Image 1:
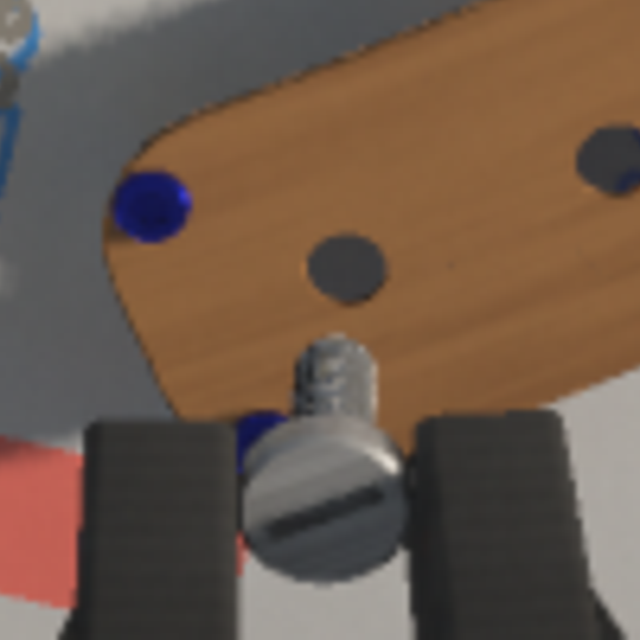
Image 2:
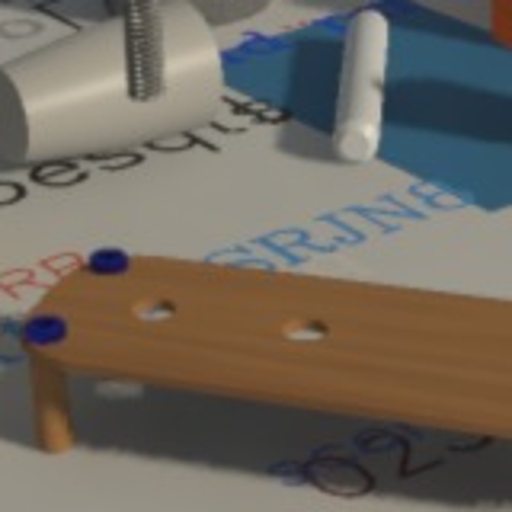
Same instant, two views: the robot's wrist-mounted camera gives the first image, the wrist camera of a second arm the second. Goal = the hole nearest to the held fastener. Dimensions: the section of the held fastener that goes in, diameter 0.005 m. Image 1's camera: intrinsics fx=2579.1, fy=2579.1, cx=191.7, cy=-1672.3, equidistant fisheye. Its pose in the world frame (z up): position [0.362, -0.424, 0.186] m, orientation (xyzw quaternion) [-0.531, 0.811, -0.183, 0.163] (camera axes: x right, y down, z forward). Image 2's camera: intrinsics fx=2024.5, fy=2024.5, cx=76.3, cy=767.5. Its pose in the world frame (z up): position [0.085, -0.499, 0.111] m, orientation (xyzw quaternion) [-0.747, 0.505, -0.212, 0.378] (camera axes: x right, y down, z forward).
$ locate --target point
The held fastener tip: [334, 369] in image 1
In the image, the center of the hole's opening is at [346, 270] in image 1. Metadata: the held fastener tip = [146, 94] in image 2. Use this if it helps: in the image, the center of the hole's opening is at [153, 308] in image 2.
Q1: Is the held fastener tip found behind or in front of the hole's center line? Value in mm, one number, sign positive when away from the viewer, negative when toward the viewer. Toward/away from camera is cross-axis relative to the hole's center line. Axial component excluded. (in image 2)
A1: 0.7
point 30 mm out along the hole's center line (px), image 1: [339, 384]
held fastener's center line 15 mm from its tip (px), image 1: [329, 441]
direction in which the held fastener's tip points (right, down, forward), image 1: [0.07, 0.46, 0.88]
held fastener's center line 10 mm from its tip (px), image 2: [142, 14]
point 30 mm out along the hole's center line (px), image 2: [143, 86]
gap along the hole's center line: 28.7 mm
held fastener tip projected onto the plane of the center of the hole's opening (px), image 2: [155, 306]
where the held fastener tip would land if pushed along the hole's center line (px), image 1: [342, 262]
